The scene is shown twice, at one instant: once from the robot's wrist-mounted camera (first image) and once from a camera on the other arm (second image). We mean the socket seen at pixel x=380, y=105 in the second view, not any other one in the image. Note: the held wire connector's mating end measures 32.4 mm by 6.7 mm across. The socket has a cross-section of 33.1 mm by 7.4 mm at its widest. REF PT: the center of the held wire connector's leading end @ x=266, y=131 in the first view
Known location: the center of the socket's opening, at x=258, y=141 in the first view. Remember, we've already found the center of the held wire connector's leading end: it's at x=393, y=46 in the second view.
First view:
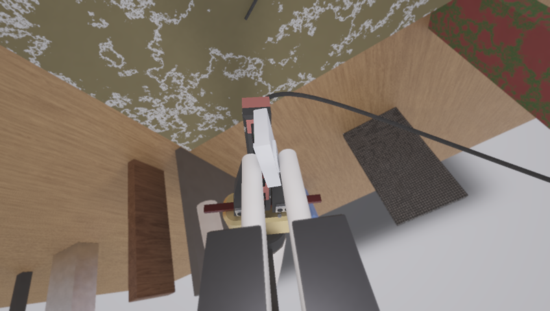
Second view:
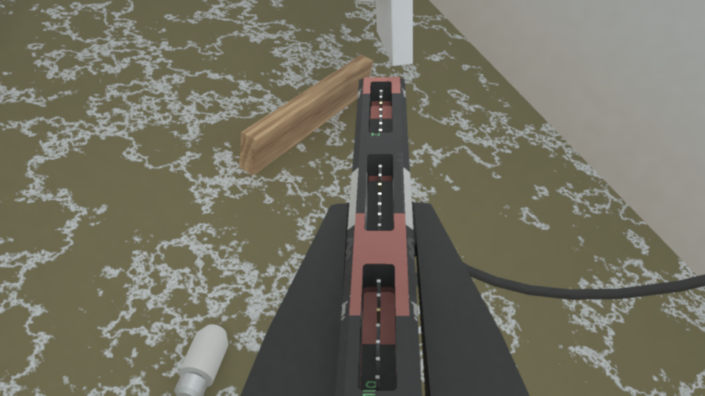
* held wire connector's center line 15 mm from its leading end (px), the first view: x=267, y=153
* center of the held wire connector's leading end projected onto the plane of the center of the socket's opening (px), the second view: x=393, y=75
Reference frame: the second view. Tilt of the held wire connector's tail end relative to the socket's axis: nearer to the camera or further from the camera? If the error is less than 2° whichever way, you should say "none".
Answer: further
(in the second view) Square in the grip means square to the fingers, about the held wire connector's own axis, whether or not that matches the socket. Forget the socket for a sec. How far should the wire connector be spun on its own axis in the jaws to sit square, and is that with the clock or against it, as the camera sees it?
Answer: 5 degrees with the clock
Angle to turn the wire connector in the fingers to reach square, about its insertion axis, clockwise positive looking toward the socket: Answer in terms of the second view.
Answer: +5°
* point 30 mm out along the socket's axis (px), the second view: x=379, y=16
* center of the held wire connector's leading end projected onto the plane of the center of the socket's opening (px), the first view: x=264, y=117
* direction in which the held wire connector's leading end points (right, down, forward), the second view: [0.06, 0.81, 0.59]
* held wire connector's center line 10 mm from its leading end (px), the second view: x=393, y=18
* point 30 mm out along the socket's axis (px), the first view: x=261, y=182
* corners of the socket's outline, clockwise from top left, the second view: x=370, y=81, x=391, y=81, x=392, y=132, x=368, y=133
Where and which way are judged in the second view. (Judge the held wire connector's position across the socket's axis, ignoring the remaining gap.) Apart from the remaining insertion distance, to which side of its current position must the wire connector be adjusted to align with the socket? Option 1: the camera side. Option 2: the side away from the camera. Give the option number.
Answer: 1
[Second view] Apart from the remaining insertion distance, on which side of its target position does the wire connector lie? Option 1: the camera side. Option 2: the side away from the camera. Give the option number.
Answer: 2
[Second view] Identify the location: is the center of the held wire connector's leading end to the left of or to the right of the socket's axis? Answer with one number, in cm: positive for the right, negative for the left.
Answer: 0.4
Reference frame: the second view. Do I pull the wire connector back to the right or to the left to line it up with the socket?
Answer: left
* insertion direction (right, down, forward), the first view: [-0.10, -0.81, 0.58]
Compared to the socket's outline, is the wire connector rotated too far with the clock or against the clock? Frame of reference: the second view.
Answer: against
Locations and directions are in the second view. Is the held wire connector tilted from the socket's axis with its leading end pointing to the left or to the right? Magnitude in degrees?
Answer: 1° right
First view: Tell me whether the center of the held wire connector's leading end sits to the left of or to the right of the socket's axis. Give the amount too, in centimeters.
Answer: 0.5 cm right
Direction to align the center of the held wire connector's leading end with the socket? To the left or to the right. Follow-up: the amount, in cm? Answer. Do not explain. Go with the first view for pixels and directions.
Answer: 0.5 cm left
